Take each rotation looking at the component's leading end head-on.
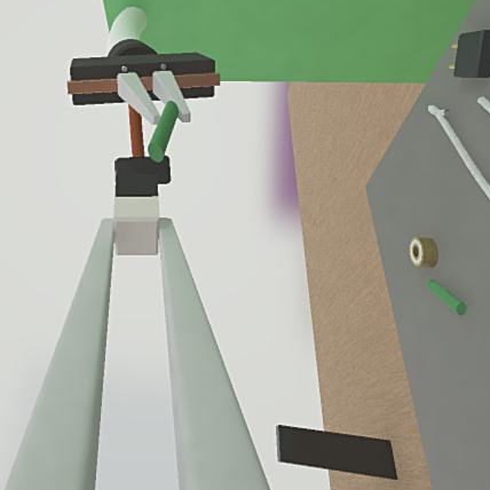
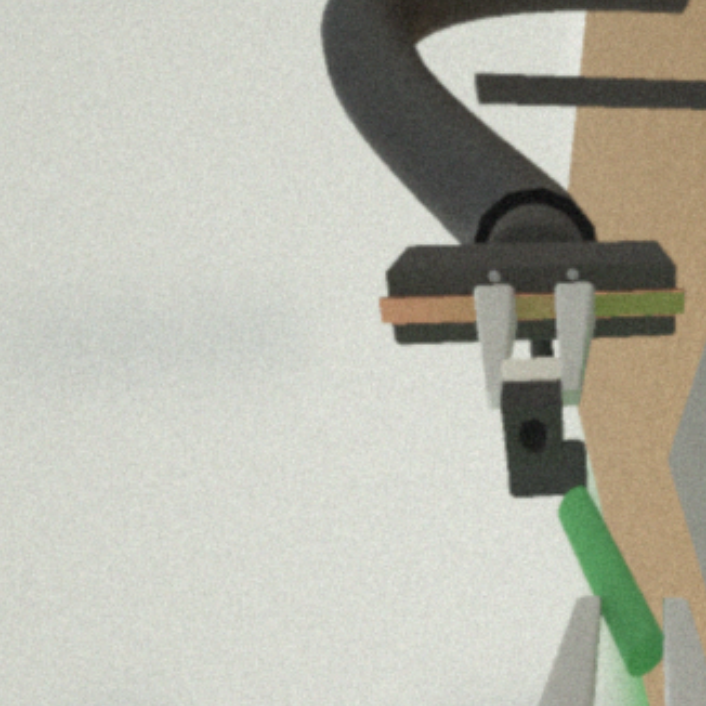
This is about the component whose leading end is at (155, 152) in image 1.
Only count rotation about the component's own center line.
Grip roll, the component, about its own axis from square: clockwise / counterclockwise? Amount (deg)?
Counterclockwise, 21°

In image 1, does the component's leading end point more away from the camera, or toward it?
Toward
